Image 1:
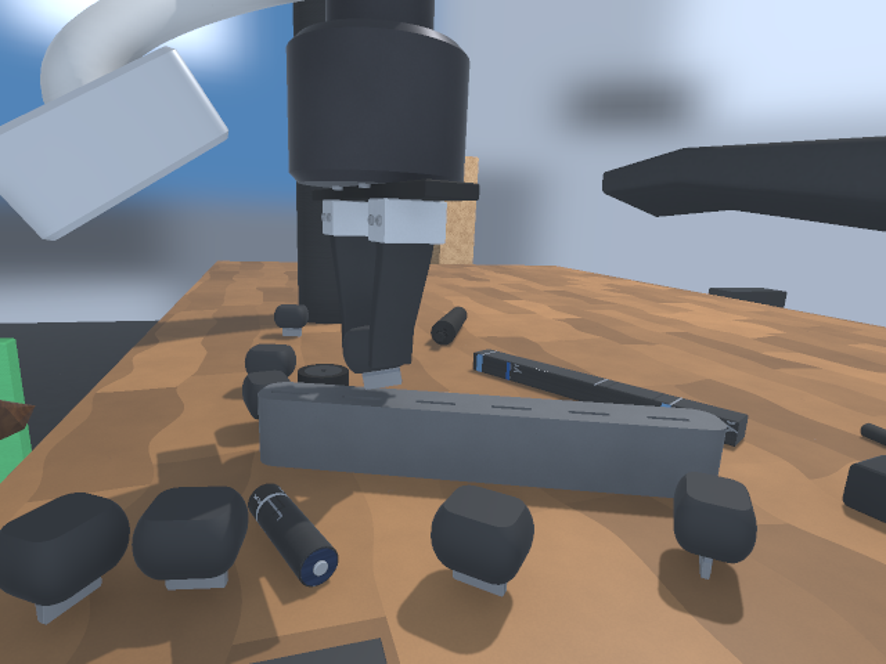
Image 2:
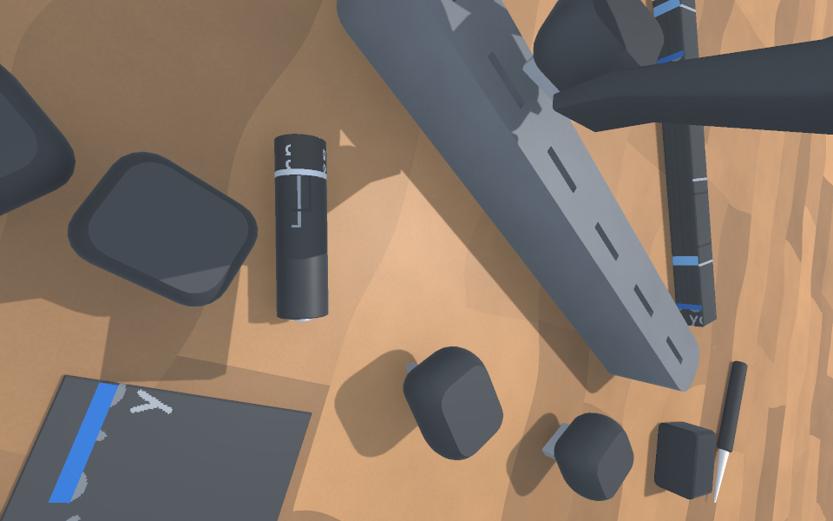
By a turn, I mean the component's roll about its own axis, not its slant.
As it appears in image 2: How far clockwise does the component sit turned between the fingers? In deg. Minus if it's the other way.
30

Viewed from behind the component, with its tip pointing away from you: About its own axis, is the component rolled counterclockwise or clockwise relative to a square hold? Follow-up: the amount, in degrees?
Clockwise, 30 deg

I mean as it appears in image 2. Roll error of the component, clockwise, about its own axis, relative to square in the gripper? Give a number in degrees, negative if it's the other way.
30

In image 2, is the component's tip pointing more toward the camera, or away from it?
Away
